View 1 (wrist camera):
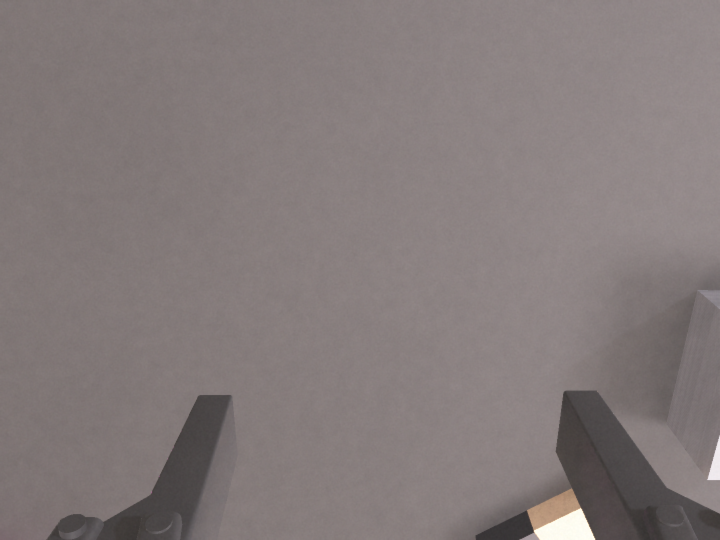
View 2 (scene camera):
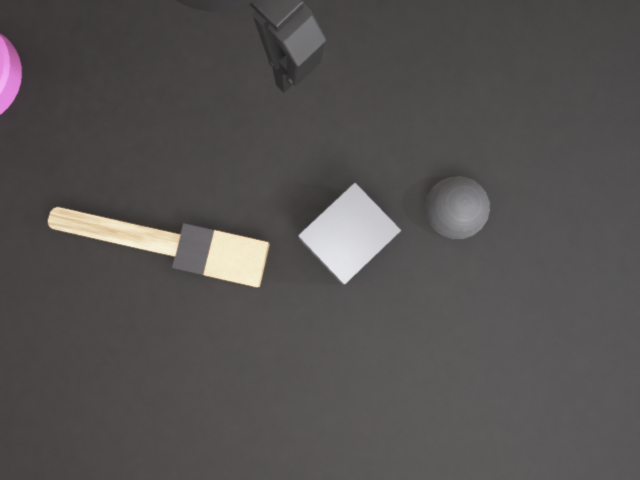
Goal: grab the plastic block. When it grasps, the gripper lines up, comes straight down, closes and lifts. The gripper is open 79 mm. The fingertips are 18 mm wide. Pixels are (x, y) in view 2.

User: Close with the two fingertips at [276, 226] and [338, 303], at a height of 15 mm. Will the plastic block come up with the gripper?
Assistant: No.
